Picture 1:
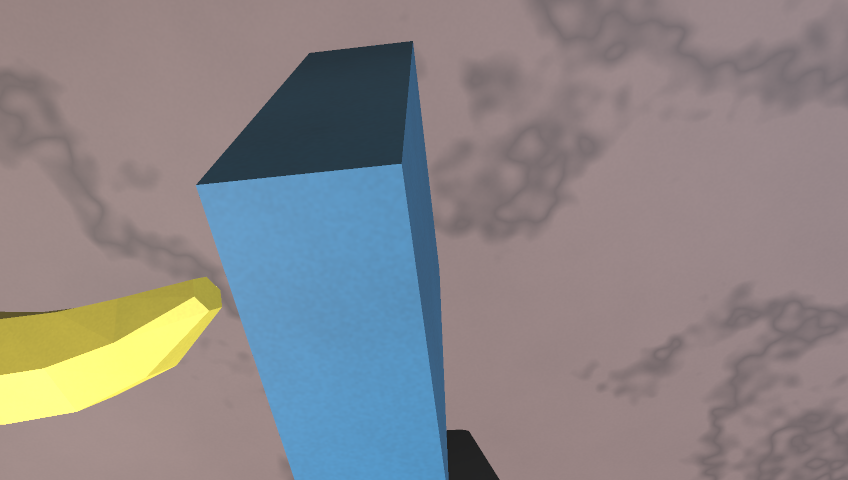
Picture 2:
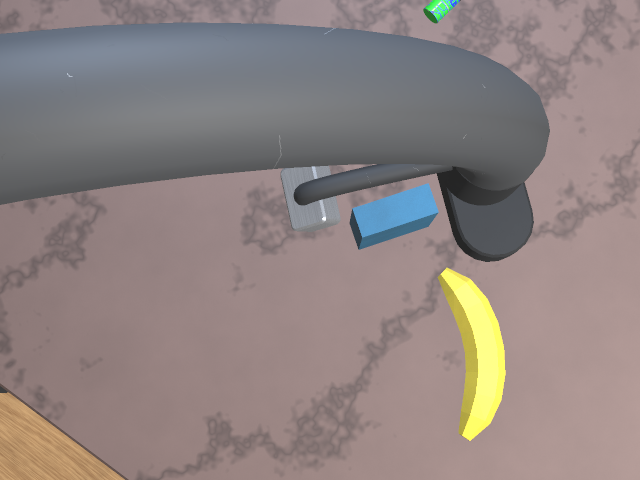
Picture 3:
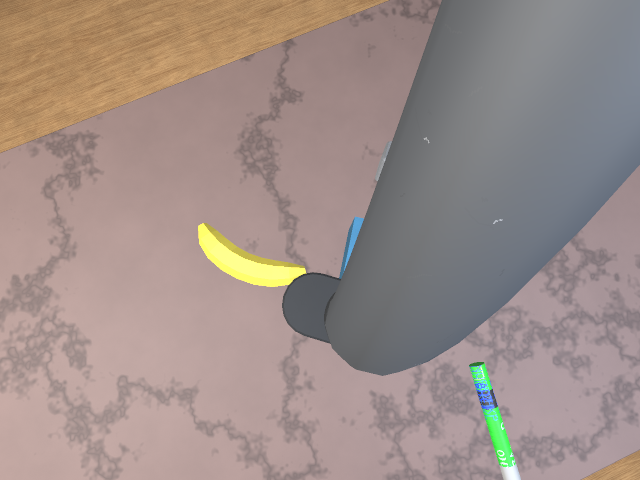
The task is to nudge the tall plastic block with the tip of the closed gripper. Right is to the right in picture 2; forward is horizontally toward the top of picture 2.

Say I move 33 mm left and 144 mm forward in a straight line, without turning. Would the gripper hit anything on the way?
No
